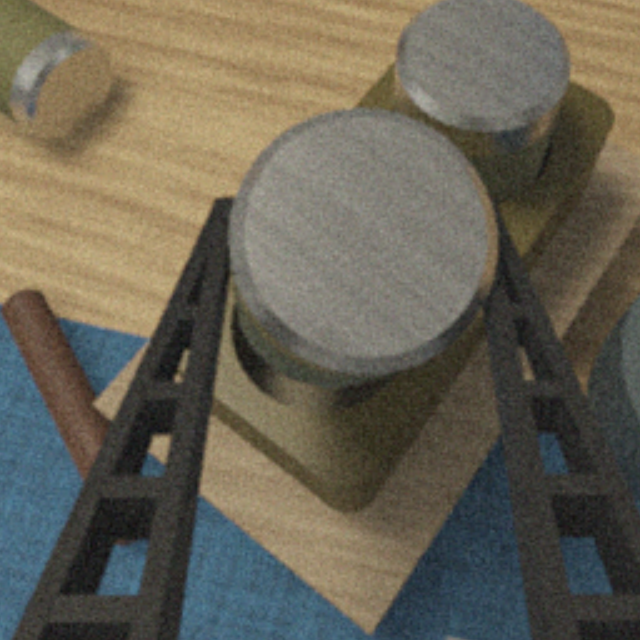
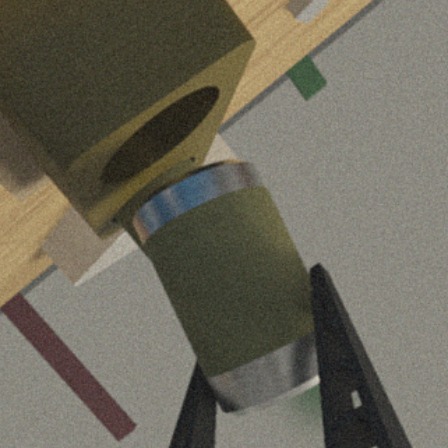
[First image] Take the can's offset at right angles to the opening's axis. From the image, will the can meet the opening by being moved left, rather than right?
Yes

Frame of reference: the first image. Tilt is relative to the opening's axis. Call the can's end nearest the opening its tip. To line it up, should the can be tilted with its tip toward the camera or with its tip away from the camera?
Tilt it 15° with its tip toward the camera.

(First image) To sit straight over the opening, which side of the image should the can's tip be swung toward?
Right
